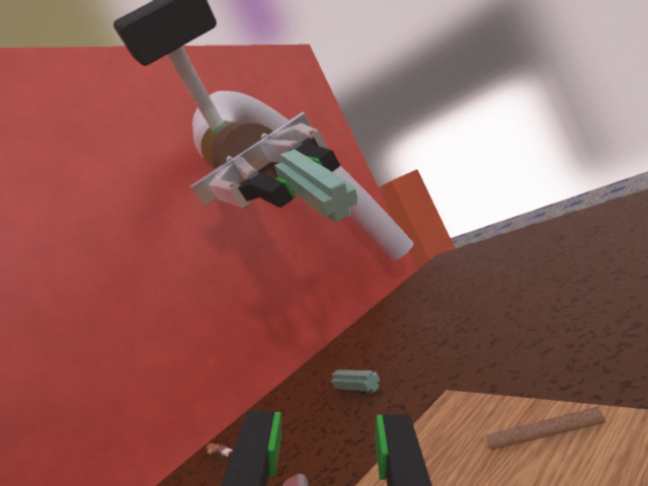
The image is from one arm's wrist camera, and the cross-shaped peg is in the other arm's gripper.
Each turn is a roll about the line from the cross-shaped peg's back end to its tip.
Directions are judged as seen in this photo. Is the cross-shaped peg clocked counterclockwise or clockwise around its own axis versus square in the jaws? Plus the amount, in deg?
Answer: 14° clockwise
